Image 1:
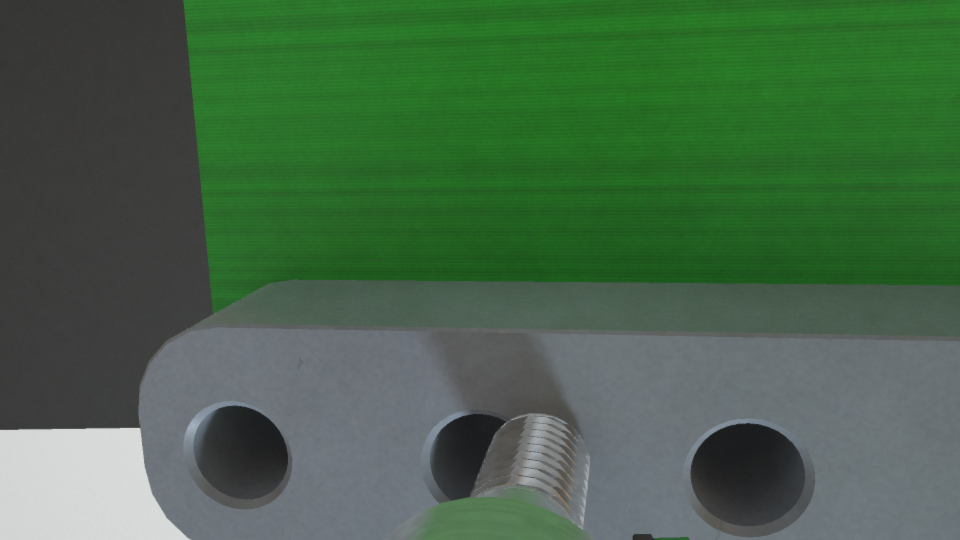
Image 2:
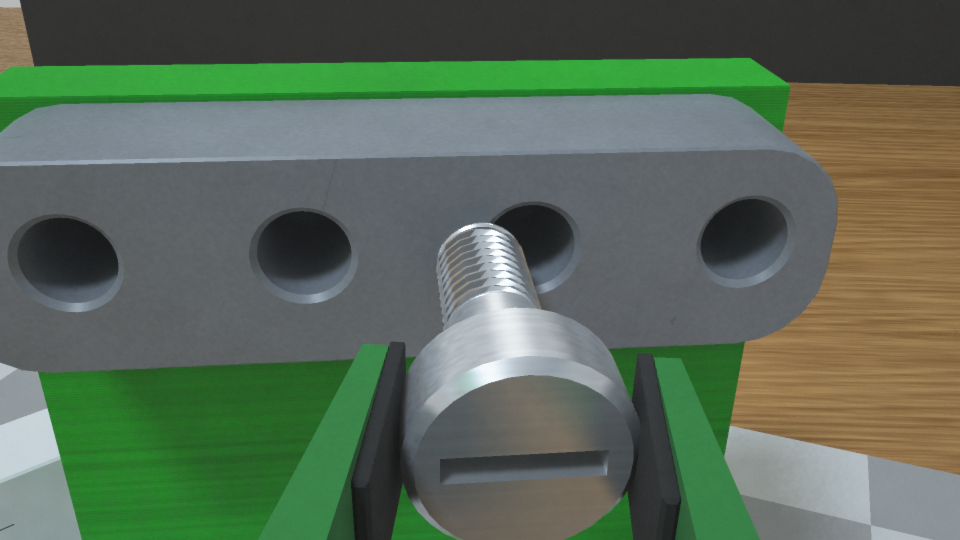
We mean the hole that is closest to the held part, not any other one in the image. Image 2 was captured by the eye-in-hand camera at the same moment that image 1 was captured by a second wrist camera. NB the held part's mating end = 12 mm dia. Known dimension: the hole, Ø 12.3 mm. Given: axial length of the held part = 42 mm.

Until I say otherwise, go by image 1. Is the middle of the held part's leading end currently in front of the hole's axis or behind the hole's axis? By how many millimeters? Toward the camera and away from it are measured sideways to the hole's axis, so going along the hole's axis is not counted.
3.3 mm in front
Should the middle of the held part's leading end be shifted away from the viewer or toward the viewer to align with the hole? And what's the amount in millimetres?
3.3 mm away
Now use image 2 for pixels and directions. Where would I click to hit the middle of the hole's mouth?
[530, 249]
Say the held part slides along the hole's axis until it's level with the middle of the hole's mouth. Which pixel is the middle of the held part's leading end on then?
[479, 260]
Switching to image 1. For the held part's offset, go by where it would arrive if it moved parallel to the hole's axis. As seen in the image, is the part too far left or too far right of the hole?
Too far right
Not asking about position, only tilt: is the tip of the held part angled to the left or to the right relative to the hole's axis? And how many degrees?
0°
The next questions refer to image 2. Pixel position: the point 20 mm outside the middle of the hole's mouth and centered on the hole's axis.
[556, 326]
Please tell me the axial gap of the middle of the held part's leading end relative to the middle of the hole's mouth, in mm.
0.1
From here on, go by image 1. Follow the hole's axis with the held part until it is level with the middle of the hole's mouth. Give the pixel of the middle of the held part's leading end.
[538, 458]
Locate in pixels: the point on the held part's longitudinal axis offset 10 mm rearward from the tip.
[528, 499]
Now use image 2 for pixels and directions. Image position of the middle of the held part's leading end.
[479, 260]
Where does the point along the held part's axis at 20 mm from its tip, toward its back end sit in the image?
[496, 339]
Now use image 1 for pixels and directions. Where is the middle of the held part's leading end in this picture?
[538, 459]
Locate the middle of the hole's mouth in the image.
[480, 466]
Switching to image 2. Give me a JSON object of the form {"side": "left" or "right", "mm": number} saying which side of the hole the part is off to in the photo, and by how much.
{"side": "left", "mm": 7.0}
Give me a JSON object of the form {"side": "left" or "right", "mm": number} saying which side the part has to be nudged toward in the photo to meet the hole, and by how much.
{"side": "right", "mm": 7.0}
